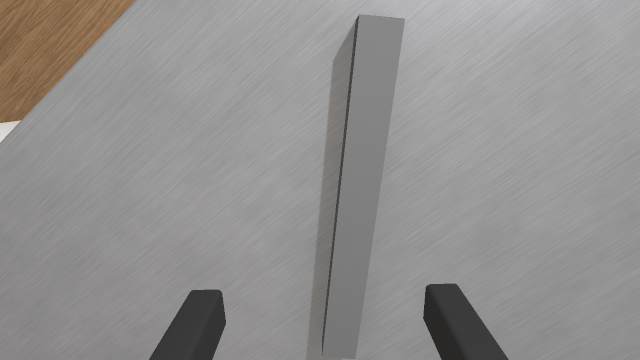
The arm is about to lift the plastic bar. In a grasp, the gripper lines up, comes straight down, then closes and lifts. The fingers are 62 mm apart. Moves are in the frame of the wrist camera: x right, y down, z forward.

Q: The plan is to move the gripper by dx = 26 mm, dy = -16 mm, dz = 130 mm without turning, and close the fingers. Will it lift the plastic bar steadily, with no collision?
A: Yes.

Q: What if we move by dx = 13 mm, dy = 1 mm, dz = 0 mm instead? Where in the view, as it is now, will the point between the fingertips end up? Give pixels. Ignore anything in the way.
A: [365, 306]

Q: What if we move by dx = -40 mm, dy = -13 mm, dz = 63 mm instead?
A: [243, 230]

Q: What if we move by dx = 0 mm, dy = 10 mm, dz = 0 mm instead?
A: [324, 335]

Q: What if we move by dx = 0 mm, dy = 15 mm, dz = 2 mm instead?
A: [324, 348]

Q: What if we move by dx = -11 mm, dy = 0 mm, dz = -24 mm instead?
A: [278, 344]

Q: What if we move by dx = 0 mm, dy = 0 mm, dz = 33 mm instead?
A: [323, 273]

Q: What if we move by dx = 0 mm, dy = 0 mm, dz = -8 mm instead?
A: [324, 315]
